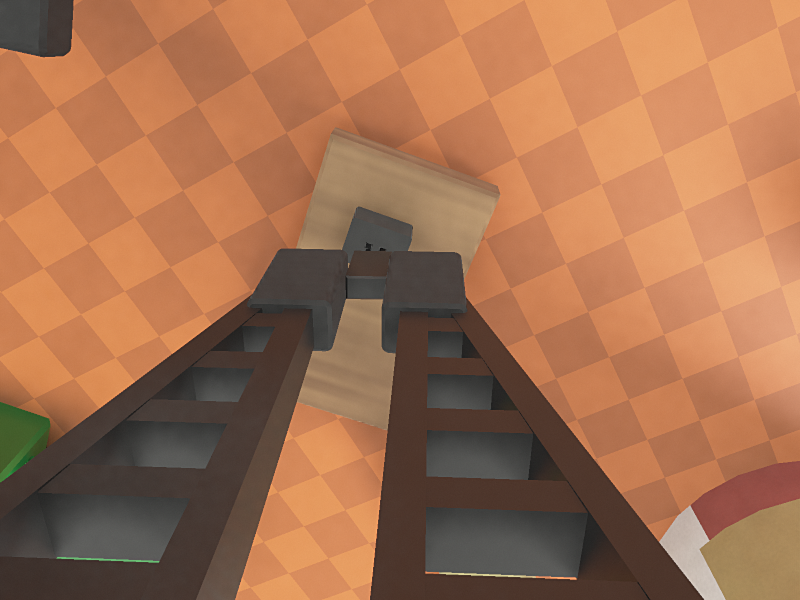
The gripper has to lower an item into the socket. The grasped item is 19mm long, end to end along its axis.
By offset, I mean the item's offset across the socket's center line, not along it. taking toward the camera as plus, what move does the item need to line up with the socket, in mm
-1 mm
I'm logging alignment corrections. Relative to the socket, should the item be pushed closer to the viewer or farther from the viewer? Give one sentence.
It should be pushed farther from the viewer.
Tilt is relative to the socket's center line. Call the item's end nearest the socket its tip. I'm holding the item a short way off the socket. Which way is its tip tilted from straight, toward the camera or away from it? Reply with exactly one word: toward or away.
away
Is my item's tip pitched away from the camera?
Yes.
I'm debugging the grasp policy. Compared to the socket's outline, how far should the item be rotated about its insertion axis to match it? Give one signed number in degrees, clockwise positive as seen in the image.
19°
